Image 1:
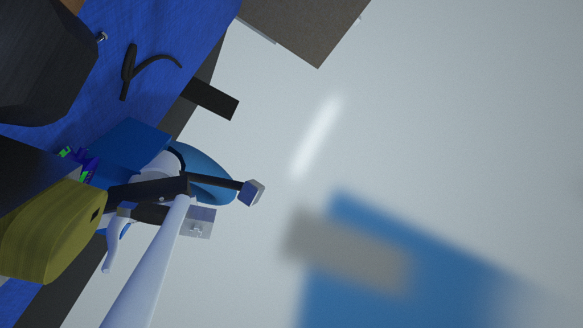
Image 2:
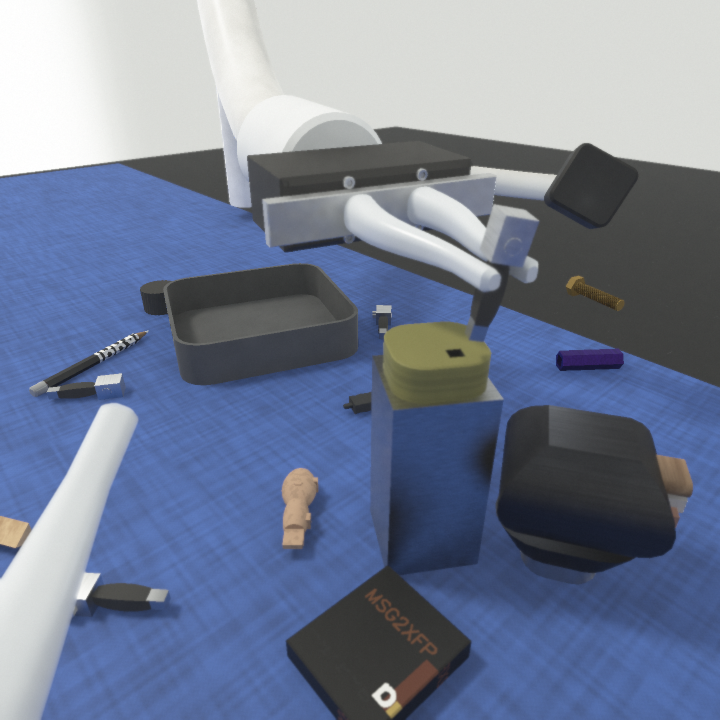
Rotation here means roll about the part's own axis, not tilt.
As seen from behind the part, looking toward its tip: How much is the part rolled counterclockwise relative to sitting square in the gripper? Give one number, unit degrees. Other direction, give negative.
-20

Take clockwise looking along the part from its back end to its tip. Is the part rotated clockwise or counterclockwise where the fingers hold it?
Clockwise

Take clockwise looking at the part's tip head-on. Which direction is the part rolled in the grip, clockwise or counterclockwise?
Counterclockwise
